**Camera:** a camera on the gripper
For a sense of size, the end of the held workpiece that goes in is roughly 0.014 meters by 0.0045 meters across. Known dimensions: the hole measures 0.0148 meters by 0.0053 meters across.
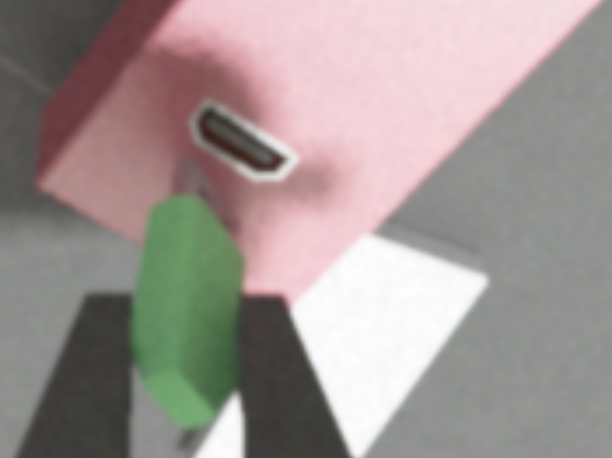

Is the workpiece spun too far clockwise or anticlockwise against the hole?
clockwise
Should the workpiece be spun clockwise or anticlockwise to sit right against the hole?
anticlockwise
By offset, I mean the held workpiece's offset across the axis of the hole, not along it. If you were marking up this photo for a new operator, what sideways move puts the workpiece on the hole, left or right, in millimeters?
Right, 5.7 mm
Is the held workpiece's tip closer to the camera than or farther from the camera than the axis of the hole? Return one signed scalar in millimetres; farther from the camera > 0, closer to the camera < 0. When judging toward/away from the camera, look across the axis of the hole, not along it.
7.1
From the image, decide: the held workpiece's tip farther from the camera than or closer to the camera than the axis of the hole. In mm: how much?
7.1 mm farther
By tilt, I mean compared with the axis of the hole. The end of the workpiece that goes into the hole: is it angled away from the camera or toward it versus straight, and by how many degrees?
Toward the camera, 7.4°
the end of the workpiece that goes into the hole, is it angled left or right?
right
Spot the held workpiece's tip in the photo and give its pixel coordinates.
[203, 194]
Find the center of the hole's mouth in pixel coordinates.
[240, 144]
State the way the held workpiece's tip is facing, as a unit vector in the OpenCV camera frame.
[0.09, -0.74, 0.67]
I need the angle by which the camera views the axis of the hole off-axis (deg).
31.9
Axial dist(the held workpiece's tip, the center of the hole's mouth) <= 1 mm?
Yes
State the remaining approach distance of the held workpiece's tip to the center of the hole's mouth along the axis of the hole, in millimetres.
1.0 mm
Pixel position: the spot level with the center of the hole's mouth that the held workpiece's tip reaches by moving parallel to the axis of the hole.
[203, 190]
